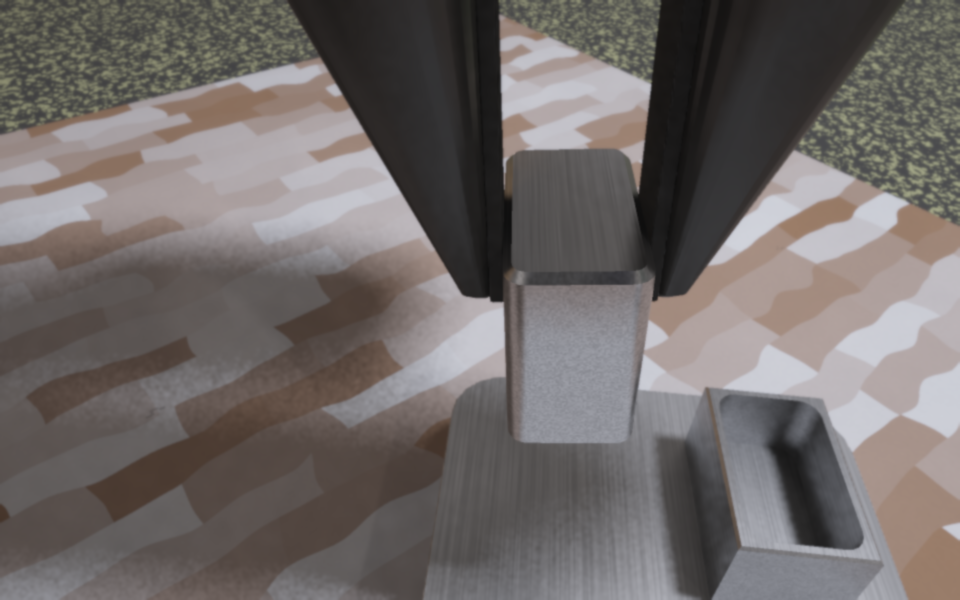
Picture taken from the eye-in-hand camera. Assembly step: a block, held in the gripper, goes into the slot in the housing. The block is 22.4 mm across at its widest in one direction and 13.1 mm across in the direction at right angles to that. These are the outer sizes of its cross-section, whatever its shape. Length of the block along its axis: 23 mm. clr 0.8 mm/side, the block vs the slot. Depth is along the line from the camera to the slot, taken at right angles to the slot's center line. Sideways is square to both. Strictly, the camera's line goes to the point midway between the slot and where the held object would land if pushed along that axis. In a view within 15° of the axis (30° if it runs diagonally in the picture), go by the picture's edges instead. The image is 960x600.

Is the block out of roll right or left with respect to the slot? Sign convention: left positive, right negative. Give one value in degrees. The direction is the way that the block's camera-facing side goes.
-3
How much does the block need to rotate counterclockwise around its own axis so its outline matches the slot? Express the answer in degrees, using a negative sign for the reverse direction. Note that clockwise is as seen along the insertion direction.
-3
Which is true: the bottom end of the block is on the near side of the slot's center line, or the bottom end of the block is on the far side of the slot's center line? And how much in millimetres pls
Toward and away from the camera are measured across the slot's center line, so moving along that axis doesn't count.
Near side, 15.1 mm
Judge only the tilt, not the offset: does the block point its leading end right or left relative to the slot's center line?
Right
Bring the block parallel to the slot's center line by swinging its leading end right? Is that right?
No
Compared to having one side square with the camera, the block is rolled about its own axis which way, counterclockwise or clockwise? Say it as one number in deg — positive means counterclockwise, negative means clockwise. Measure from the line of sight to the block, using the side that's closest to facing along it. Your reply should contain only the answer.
5
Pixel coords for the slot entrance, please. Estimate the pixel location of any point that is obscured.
x=785, y=464
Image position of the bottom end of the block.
x=565, y=369
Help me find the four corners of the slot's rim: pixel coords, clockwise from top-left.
x=716, y=392, x=817, y=402, x=870, y=552, x=748, y=539
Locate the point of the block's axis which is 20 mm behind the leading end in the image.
x=571, y=226
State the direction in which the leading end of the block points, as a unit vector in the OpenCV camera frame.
[0.05, 0.76, 0.65]
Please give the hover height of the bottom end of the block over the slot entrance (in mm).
17.9 mm
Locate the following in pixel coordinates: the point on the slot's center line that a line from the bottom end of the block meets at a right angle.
x=835, y=373
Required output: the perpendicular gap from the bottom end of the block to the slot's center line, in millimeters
32.1 mm
